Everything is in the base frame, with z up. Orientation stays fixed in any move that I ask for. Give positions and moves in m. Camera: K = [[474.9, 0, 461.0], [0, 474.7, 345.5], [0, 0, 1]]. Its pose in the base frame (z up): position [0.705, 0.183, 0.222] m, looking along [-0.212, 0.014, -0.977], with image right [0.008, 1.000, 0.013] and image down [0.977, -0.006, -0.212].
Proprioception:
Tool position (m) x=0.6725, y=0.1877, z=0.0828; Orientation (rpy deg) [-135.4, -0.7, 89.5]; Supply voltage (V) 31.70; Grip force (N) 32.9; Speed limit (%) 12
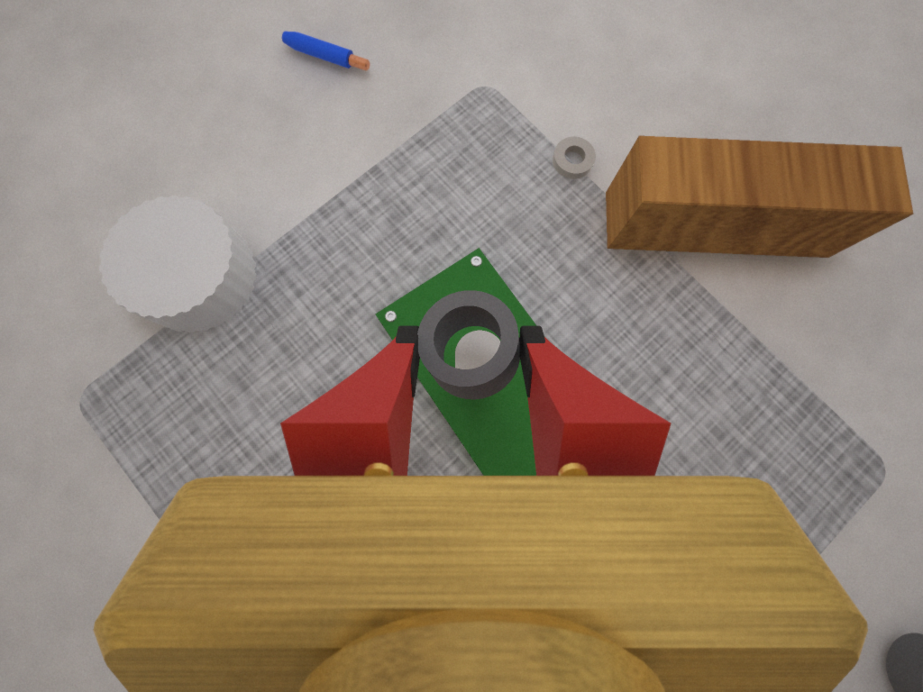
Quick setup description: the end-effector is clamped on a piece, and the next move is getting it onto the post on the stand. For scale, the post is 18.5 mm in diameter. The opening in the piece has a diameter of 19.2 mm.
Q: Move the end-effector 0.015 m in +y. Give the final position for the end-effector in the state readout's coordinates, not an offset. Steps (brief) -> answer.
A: Now at x=0.6725, y=0.1877, z=0.0828
Move by x=0.0000, y=0.0150, z=0.0000
x: 0.6725 + 0.0000 = 0.6725
y: 0.1877 + 0.0150 = 0.2027
z: 0.0828 + 0.0000 = 0.0828
Answer: x=0.6725, y=0.2027, z=0.0828
